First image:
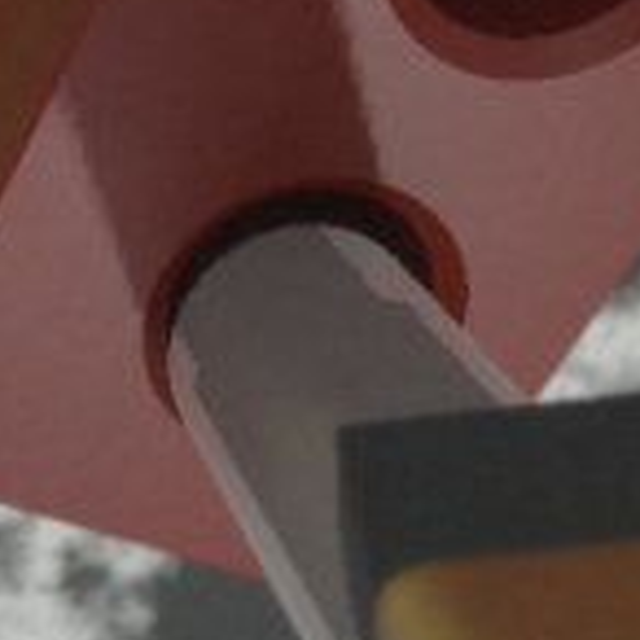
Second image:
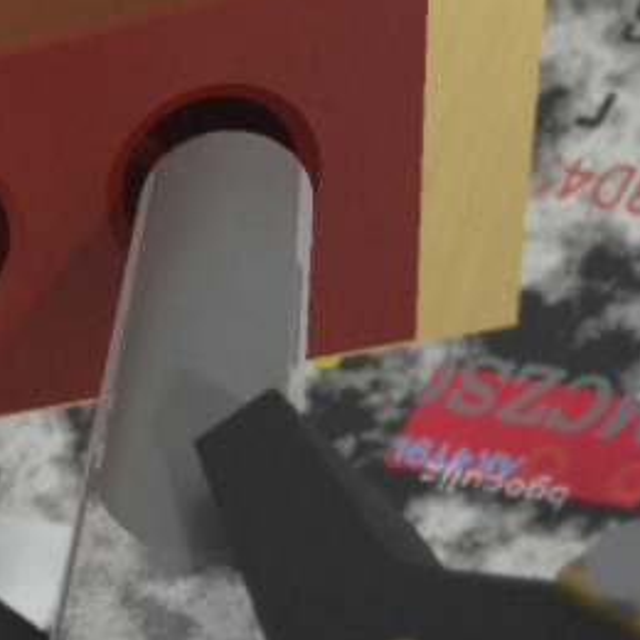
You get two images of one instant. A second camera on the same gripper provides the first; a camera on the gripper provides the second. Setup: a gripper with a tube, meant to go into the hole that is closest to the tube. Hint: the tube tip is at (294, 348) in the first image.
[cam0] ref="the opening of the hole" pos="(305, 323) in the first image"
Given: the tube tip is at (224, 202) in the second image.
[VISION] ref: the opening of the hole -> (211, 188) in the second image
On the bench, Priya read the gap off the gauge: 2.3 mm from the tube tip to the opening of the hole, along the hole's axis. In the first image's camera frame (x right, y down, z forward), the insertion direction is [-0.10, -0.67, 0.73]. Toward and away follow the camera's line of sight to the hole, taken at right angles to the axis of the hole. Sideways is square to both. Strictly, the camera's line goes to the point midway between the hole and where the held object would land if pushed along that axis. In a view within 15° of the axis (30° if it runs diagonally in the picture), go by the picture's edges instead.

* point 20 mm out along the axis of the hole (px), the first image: (373, 497)
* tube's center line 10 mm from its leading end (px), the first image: (330, 398)
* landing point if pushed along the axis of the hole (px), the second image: (221, 194)
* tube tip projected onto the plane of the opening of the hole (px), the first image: (287, 330)

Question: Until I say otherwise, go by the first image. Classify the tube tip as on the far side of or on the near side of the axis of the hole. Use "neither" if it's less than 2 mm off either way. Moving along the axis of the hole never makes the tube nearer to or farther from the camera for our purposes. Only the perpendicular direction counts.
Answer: neither

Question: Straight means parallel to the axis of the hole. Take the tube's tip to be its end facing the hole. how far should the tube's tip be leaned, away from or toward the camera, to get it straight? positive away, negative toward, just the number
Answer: -14°

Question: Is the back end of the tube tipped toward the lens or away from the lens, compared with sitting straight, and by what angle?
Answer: Toward the lens, 14°

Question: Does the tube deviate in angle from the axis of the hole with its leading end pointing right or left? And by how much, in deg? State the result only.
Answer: left, 6°

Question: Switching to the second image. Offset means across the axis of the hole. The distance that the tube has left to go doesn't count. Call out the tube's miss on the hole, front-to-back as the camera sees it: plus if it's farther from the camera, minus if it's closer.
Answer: +1 mm

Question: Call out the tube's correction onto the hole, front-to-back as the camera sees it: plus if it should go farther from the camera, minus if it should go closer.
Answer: -1 mm
